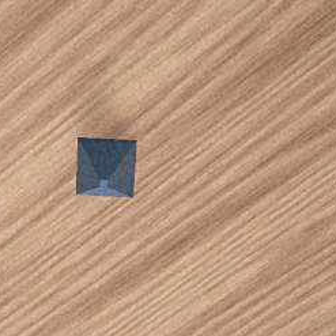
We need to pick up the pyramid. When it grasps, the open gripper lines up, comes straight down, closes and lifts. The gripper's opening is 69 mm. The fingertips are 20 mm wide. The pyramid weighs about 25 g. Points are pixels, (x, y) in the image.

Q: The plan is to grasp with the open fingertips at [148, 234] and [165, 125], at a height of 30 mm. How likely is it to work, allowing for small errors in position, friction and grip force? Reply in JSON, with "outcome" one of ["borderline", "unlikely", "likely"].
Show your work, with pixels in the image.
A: Way in: clear.
Between the pads: nothing. They close 13 mm to the side of it.
Answer: {"outcome": "unlikely"}
